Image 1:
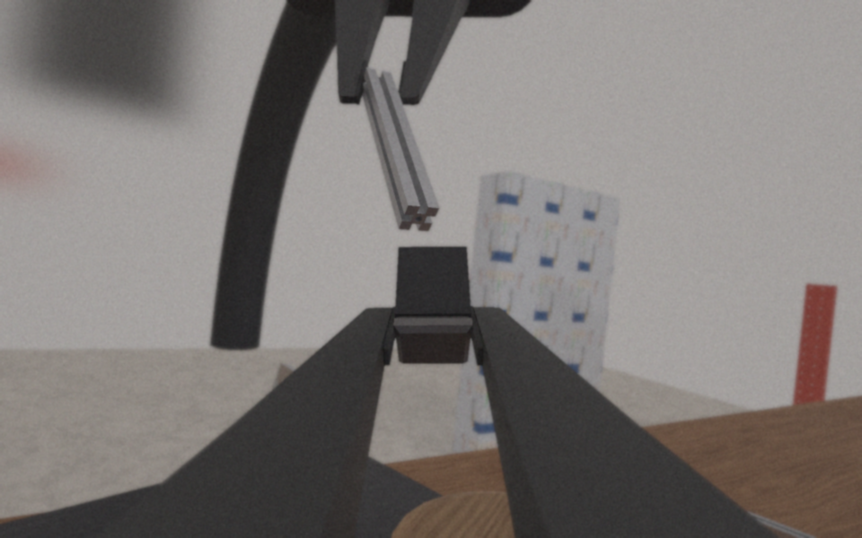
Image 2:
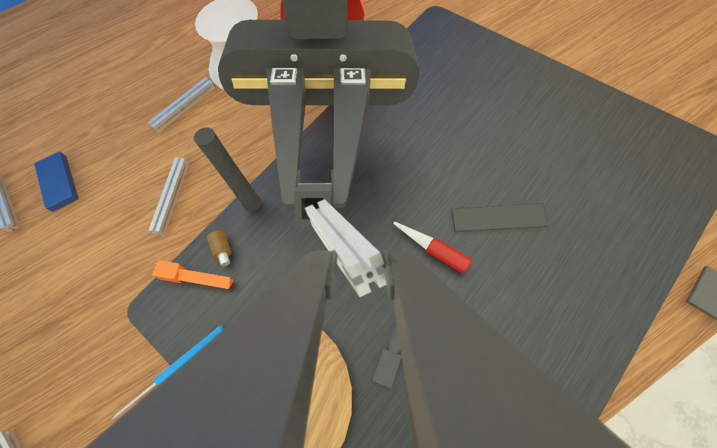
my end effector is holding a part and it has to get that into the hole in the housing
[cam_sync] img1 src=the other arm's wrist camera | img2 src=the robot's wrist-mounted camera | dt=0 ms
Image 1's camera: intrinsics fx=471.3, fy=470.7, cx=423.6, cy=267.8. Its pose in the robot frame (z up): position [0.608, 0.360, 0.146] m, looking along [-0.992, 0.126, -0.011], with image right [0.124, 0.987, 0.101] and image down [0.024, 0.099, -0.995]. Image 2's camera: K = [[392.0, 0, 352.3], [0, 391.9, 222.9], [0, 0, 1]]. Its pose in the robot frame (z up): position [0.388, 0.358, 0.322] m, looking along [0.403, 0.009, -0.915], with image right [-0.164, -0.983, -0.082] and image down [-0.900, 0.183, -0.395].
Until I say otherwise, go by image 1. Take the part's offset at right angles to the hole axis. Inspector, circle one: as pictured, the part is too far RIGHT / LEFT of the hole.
Left
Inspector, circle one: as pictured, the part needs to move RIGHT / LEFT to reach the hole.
Right
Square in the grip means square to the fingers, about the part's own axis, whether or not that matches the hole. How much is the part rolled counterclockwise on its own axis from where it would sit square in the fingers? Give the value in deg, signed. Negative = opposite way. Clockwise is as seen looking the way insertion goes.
20
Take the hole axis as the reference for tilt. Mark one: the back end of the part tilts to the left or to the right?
left
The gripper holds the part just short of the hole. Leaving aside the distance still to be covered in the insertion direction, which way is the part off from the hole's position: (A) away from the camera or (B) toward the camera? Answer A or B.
B
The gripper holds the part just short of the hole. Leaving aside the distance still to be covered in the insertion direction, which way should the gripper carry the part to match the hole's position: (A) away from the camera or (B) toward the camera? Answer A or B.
A
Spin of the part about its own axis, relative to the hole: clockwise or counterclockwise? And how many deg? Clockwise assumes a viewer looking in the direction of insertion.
counterclockwise, 20°
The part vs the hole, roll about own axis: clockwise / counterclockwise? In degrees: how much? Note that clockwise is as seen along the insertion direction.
counterclockwise, 20°
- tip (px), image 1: (418, 218)
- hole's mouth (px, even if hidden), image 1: (432, 267)
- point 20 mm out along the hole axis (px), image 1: (432, 216)
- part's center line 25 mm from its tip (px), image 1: (402, 165)
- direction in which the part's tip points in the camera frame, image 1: [0.23, 0.77, -0.60]
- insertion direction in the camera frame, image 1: [-0.01, 0.78, -0.62]
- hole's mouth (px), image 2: (312, 208)
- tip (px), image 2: (318, 213)
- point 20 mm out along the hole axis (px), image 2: (309, 218)
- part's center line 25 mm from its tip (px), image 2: (330, 227)
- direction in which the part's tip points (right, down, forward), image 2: [-0.27, -0.25, 0.93]
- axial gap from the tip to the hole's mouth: 17.0 mm
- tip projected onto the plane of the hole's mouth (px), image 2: (320, 205)
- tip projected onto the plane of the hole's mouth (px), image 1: (418, 263)
